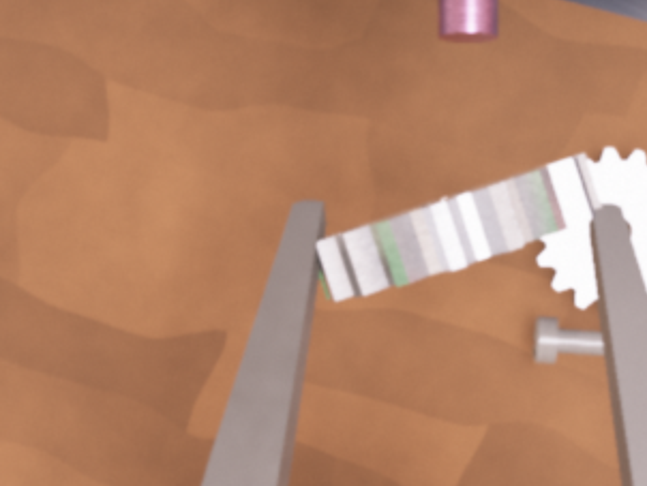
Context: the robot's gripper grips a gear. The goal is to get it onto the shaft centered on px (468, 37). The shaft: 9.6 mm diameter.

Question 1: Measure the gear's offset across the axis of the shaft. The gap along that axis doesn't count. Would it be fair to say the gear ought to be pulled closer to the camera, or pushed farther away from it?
pulled

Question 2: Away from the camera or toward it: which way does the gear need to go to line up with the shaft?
toward

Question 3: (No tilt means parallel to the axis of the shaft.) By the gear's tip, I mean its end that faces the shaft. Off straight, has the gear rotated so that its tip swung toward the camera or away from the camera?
Toward the camera

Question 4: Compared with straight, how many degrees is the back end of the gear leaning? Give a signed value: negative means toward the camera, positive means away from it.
+3°

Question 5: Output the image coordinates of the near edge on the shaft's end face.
(468, 32)

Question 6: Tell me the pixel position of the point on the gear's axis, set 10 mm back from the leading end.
(462, 249)

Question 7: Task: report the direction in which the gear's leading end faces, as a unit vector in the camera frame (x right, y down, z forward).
[-0.31, -0.95, -0.05]

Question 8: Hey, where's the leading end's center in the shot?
(445, 198)

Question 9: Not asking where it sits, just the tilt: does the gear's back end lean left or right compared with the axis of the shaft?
right

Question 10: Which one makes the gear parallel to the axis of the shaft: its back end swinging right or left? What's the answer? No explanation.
left

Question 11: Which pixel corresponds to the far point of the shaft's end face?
(467, 43)

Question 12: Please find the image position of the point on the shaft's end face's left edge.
(438, 37)

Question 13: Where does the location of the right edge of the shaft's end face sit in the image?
(497, 37)

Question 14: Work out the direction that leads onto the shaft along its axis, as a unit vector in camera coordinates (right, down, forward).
[0.01, -1.00, -0.01]
